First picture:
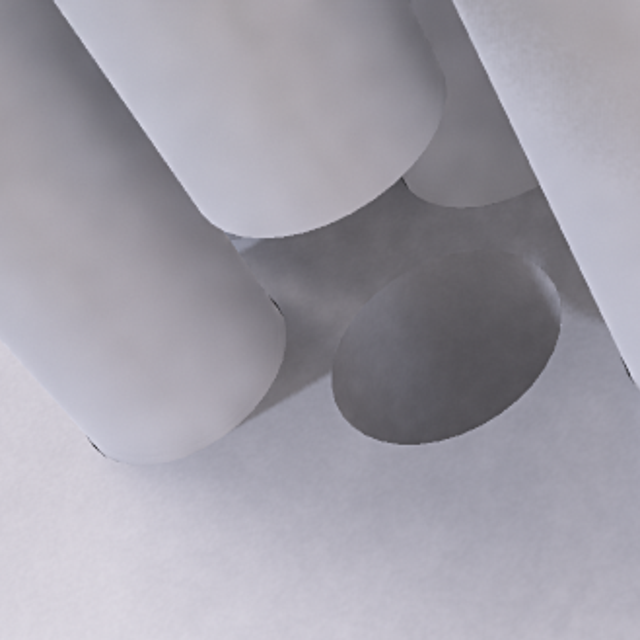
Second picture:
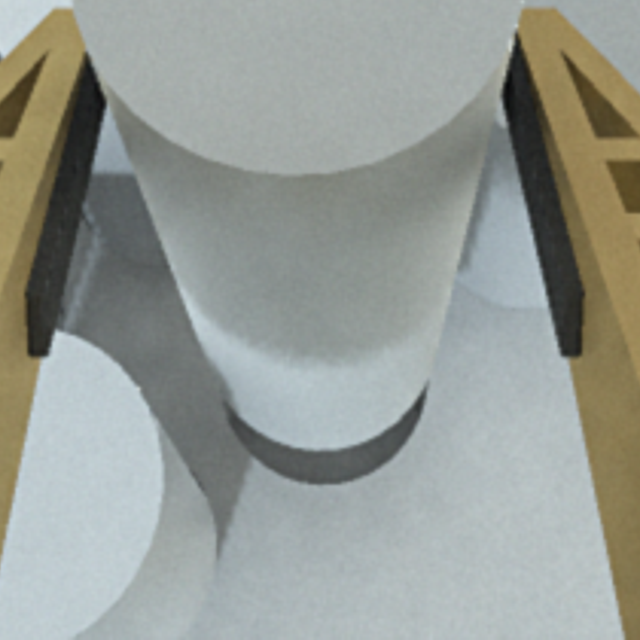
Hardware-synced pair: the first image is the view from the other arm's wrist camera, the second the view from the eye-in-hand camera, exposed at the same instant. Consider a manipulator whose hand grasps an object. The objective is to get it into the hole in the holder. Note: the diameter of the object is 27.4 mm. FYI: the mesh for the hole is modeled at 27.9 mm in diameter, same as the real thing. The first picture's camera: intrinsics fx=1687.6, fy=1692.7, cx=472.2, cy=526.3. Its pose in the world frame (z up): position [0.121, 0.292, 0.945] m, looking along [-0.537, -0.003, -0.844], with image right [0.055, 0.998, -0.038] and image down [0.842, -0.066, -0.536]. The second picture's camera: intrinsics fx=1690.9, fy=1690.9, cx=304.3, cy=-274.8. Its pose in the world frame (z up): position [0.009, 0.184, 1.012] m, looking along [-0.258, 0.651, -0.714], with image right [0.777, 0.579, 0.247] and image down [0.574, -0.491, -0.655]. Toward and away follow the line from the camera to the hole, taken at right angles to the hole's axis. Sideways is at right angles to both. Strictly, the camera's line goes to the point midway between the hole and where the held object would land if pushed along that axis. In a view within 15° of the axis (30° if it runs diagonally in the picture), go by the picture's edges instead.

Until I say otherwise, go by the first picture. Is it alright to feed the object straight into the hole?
Yes. It's lined up and straight, so guide it straight in.
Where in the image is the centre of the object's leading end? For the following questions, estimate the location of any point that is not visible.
(316, 132)
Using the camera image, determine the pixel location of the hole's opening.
(444, 343)
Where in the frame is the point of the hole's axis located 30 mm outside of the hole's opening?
(329, 151)
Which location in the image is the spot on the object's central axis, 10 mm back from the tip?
(270, 54)
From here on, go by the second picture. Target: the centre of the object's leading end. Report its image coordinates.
(320, 322)
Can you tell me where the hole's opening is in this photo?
(323, 370)
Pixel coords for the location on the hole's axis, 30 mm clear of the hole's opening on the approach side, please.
(320, 326)
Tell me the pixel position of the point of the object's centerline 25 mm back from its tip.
(317, 273)
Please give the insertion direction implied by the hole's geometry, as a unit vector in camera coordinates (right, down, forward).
[0.02, 0.50, 0.86]
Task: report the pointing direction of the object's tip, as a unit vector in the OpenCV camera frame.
[0.02, 0.51, 0.86]
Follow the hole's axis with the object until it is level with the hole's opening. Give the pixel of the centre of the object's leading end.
(323, 371)
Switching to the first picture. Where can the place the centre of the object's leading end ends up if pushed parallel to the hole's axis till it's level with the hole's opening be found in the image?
(443, 344)
